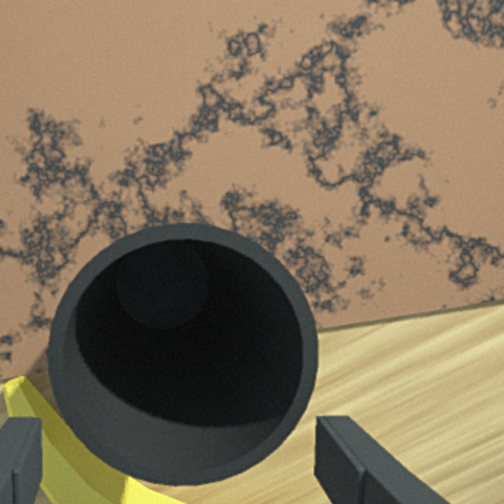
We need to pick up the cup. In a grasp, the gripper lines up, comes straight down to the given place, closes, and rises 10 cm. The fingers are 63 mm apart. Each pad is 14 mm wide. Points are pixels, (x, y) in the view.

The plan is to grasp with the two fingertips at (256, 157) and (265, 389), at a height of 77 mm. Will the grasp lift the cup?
No
